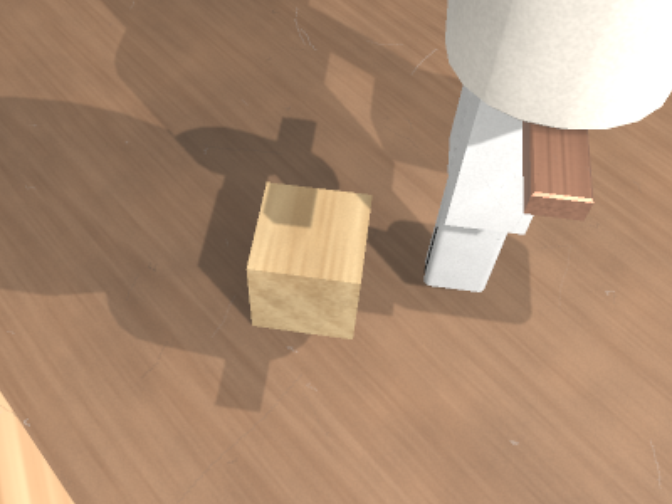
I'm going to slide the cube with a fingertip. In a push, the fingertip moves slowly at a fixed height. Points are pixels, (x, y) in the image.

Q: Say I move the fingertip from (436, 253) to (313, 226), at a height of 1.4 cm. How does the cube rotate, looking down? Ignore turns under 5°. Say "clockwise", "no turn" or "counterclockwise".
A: counterclockwise
